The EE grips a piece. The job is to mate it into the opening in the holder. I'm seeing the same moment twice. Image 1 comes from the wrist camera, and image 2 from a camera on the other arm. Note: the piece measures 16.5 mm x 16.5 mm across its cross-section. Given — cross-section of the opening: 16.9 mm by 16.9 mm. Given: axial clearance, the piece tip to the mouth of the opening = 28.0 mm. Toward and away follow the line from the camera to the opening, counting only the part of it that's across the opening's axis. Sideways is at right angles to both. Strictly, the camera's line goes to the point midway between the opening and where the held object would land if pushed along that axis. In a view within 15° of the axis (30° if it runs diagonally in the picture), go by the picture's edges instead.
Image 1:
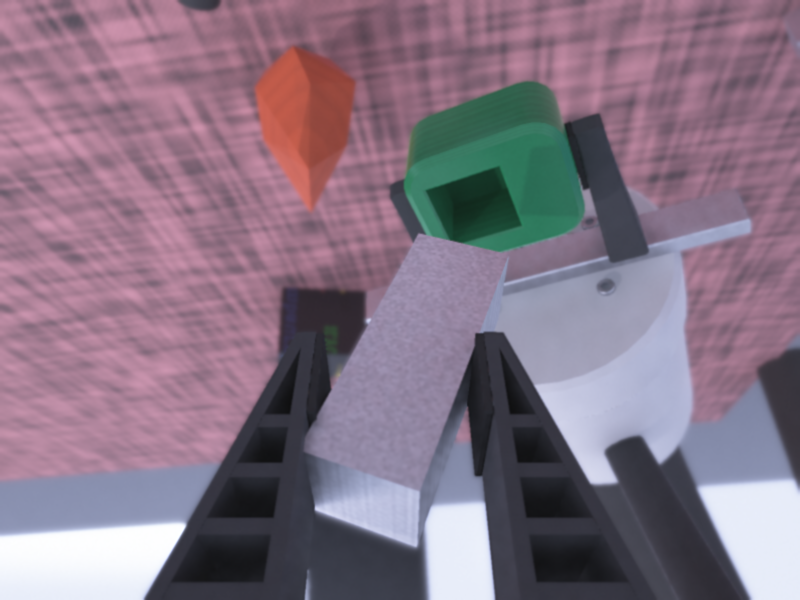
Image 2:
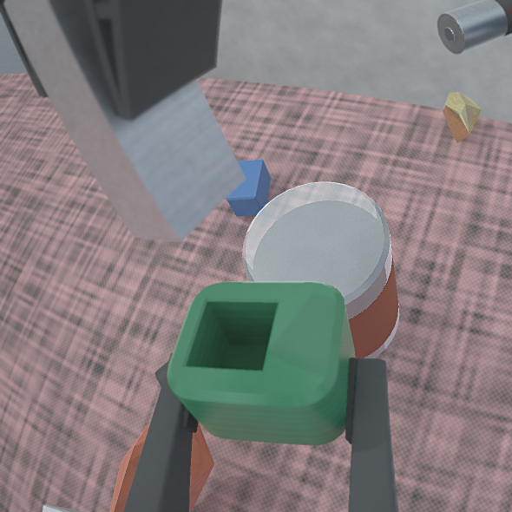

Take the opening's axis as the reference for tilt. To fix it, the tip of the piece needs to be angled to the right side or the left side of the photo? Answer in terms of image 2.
It needs to be angled to the left side.

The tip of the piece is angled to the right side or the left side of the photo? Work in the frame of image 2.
It is angled to the right side.

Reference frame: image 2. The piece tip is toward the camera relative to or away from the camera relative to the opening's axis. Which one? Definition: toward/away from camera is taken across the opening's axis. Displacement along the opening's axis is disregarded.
Away

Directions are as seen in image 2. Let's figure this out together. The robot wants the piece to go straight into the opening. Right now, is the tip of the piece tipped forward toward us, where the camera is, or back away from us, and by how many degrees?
Forward toward us, 14 degrees.

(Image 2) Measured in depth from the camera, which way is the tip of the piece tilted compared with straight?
Toward the camera

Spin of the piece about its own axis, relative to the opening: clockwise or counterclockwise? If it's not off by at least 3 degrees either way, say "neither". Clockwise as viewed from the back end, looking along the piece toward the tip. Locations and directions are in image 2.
Clockwise

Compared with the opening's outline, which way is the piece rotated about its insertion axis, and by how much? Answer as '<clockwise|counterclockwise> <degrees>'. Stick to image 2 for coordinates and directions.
clockwise 24
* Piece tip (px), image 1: (459, 278)
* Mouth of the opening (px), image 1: (474, 209)
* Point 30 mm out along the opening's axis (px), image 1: (476, 304)
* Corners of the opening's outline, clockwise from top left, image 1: (425, 191), (499, 167), (522, 227), (452, 247)
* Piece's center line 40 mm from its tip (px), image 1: (379, 458)
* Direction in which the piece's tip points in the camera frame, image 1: [0.35, -0.66, 0.66]
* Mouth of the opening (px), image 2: (231, 332)
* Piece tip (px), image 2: (187, 208)
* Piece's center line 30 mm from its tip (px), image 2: (103, 54)
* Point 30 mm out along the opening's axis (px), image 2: (178, 221)
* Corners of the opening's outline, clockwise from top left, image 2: (206, 299), (277, 300), (262, 369), (184, 364)
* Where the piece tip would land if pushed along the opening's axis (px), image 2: (232, 310)
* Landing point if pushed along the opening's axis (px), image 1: (460, 191)
